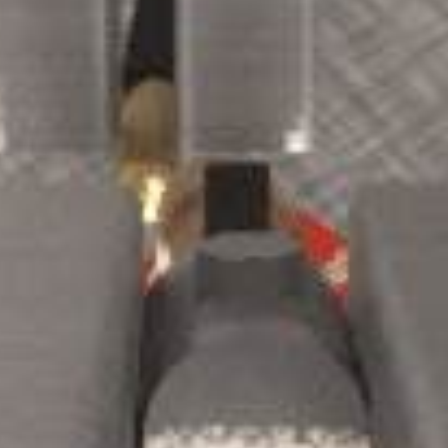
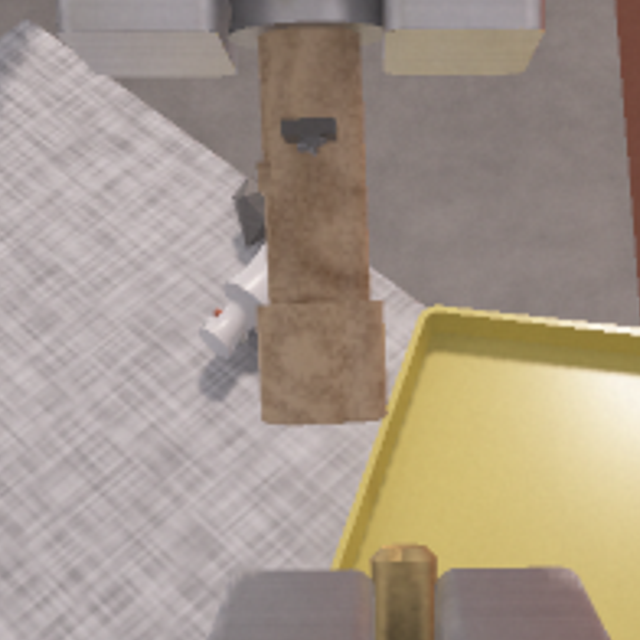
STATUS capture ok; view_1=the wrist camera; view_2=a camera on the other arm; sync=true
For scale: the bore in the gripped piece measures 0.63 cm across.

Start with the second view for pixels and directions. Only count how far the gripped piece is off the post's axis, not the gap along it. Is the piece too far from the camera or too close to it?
Too close to the camera, by 1.2 mm.
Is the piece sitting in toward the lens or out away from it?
in
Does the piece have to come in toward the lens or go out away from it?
out
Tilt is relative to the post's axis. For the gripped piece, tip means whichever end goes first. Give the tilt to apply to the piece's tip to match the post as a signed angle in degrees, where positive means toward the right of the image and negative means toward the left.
-2°
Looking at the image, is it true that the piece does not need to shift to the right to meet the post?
No
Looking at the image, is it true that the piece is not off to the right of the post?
Yes
